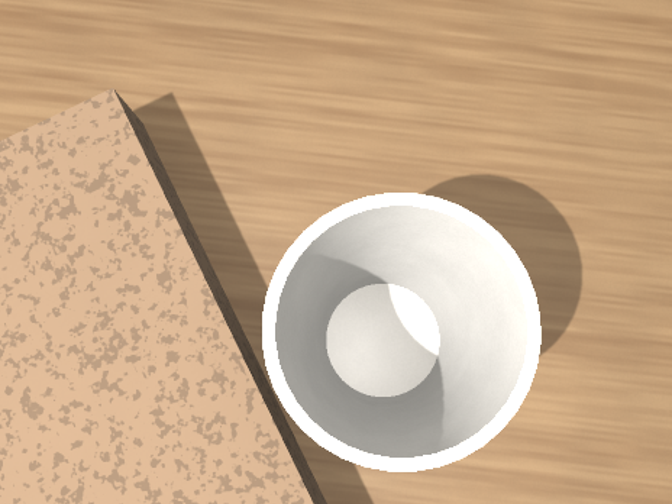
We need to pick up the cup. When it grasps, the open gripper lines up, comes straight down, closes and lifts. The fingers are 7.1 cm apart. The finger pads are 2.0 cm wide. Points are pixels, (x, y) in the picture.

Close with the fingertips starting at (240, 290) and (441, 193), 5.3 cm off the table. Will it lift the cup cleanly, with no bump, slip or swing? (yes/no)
no
